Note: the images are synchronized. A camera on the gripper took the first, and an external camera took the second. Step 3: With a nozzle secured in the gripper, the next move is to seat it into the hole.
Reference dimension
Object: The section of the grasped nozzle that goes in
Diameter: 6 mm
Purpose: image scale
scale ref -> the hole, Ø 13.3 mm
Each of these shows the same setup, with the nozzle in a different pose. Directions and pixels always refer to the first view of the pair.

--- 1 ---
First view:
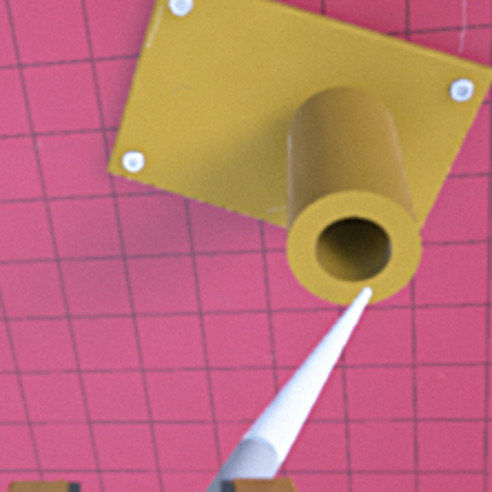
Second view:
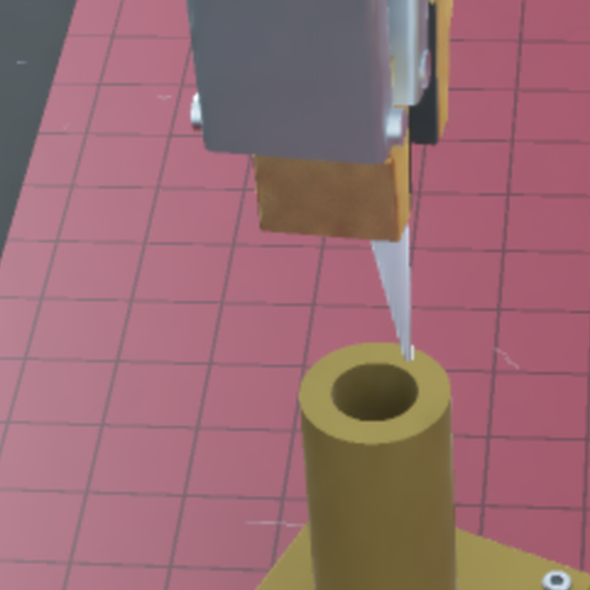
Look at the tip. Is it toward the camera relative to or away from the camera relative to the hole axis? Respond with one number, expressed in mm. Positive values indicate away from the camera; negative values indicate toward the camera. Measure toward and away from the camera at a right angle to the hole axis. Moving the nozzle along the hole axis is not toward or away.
5.2

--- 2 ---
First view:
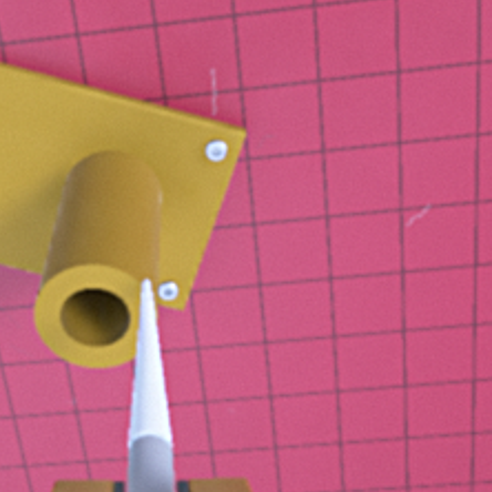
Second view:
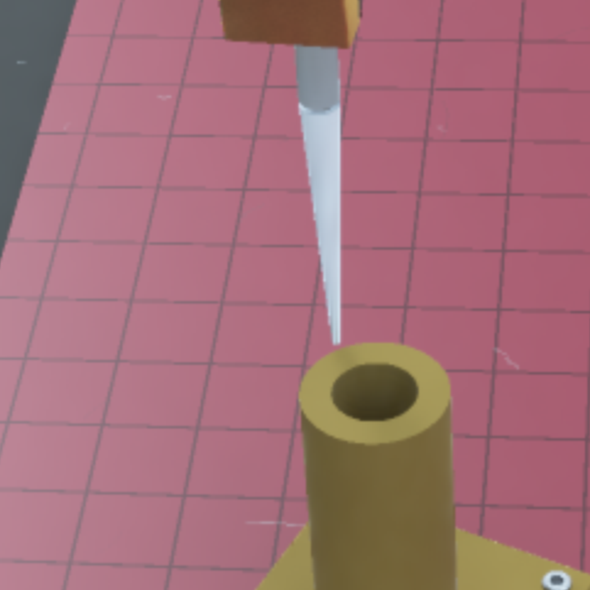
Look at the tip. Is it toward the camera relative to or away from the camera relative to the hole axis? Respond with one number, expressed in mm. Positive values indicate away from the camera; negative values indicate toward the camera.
-9.1
